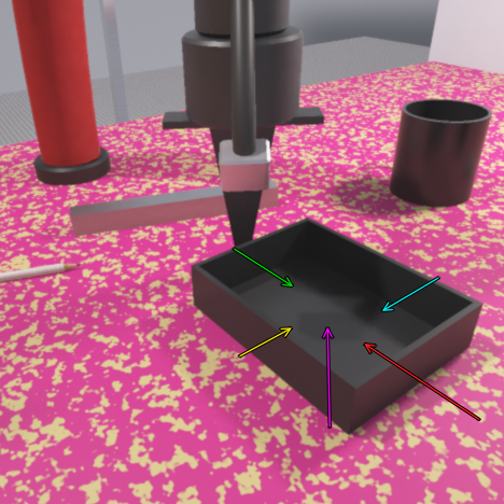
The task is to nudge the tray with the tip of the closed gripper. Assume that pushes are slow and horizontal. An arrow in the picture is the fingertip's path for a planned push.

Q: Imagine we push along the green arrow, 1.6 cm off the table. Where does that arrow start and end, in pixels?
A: From (234, 248) to (291, 285)

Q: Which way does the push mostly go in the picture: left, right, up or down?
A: right

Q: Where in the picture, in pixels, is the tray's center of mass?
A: (323, 311)

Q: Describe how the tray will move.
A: It slides along with almost no turn.
